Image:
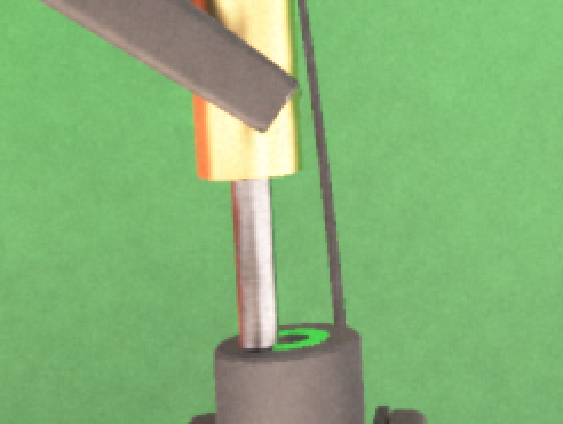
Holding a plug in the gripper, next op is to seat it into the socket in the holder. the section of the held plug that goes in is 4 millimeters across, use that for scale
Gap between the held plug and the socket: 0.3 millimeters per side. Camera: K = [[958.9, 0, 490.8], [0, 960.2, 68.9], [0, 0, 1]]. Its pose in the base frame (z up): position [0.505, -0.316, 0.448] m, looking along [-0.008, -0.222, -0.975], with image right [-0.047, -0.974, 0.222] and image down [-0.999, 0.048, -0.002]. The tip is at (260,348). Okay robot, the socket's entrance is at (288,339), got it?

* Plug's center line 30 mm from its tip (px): (244,52)
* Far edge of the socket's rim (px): (287,334)
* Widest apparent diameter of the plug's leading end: 28 px
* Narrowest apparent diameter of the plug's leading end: 8 px
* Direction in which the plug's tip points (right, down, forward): [0.04, 1.00, 0.04]
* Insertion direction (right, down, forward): [0.06, 1.00, -0.03]
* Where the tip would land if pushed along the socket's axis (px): (260,350)
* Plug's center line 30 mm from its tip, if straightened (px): (245,52)
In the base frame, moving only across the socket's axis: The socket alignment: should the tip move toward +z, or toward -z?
-z
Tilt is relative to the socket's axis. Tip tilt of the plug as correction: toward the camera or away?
As correction, the tip should be tilted 4.4° toward the camera.
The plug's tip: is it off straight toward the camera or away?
Away, by 4.4°.
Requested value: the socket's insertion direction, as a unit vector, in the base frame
[-1.00, 0.00, 0.04]
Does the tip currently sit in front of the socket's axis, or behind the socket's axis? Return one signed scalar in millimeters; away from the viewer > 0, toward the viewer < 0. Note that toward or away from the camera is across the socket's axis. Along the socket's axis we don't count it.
-3.6
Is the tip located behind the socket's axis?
No
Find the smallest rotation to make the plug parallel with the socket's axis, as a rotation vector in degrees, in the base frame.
[0, 4, 0]
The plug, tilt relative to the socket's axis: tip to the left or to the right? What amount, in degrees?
Right, 0.2 degrees
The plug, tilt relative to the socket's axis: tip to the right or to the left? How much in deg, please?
Right, 0.2 degrees
